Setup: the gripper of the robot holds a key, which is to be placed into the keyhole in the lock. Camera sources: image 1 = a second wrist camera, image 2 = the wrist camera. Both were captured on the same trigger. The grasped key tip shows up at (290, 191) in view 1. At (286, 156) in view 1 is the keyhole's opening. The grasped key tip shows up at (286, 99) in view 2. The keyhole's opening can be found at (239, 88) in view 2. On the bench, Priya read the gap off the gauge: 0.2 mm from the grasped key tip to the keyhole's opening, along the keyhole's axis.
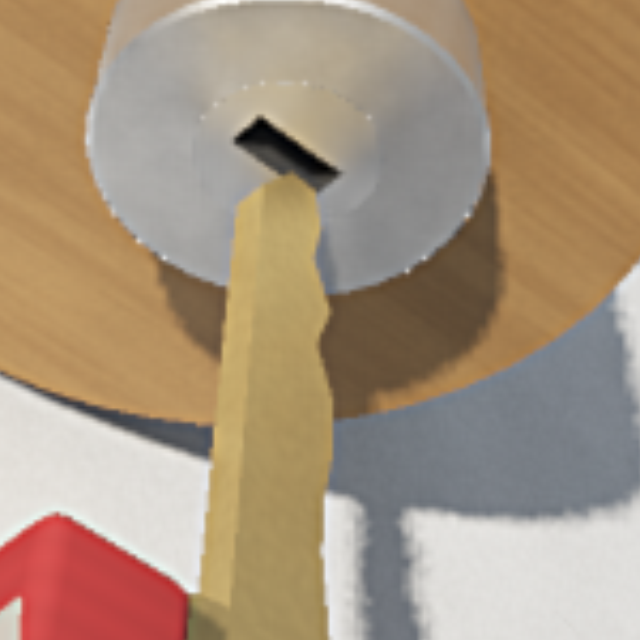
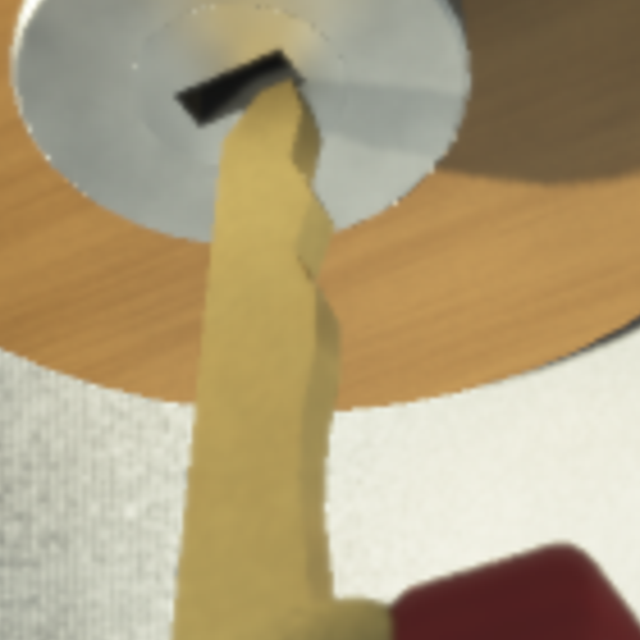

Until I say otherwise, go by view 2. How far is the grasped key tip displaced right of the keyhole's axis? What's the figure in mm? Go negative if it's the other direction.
3
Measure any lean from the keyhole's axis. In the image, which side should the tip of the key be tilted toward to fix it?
Left
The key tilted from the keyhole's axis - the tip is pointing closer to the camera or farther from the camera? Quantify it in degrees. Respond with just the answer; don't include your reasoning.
1 degree farther
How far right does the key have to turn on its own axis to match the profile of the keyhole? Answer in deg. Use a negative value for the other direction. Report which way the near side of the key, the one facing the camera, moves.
-1
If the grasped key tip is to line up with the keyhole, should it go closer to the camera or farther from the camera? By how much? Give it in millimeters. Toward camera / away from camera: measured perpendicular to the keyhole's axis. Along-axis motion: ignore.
1 mm closer
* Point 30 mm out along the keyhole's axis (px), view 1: (261, 595)
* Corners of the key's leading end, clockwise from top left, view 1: (266, 193), (291, 172), (314, 189), (288, 209)
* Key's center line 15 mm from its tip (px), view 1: (280, 371)
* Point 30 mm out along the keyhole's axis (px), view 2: (216, 592)
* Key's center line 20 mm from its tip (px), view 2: (270, 395)
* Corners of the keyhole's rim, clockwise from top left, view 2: (172, 94), (280, 47), (306, 81), (200, 127)
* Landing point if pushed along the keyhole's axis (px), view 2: (286, 97)
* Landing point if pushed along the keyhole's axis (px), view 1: (290, 189)
